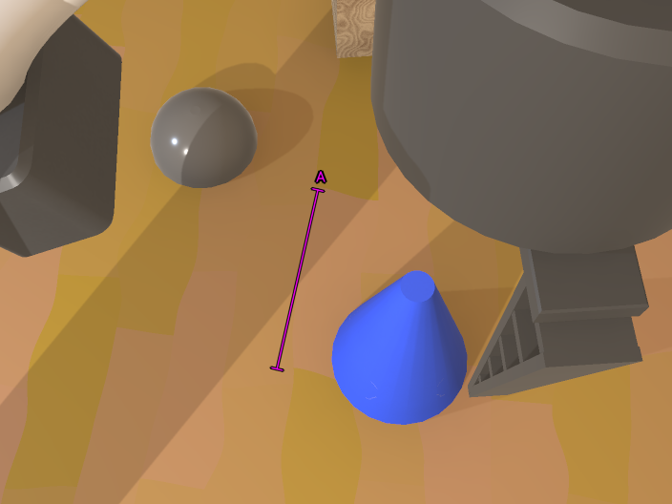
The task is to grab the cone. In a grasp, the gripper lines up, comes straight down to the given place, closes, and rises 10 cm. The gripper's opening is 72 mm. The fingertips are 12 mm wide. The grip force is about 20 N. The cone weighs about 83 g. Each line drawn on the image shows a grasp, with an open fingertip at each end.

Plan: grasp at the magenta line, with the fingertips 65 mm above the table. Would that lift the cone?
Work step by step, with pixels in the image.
Open fingertips: [277, 369] and [317, 189]
Way in: clear.
Between the pads: nothing. They close 26 mm to the side of it.
Answer: No.
